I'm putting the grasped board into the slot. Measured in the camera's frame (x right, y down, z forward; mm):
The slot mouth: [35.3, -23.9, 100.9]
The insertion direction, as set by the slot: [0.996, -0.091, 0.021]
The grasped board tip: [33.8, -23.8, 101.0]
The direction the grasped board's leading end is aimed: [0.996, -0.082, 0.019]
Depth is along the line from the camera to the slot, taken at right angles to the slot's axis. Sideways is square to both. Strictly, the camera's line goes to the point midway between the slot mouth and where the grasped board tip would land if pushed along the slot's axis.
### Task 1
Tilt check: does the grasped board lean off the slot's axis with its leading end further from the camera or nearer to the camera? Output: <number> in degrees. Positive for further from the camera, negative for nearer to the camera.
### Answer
0

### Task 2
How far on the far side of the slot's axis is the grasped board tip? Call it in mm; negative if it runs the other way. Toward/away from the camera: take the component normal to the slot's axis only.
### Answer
0

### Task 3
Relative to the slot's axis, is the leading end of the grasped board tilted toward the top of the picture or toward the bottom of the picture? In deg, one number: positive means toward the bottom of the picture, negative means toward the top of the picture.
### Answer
0
